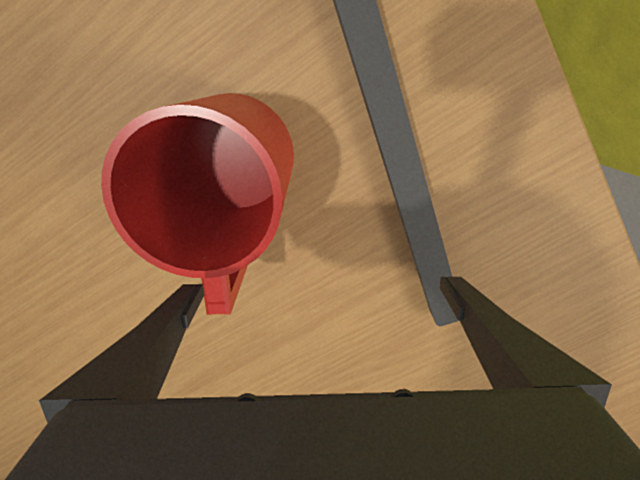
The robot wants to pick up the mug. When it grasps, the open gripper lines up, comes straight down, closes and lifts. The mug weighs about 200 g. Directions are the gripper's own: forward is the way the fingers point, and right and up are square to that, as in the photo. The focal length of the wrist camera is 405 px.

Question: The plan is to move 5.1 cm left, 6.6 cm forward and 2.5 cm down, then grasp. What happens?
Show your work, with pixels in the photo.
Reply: Open fingertips: (150, 273) and (314, 268)
Their height above the table: 4.2 cm
Way in: clear.
The fingers overlap it by 3.9 cm from their tips.
Width at the pads: 1.1 cm
Once gripped, the pads press on it head-on.
Weight: about 200 g
Center of mass: (222, 181), 5.2 cm horizontally from the middle of where it's gripped
The pads can hold that.
Answer: It's held firmly, and lifts cleanly.
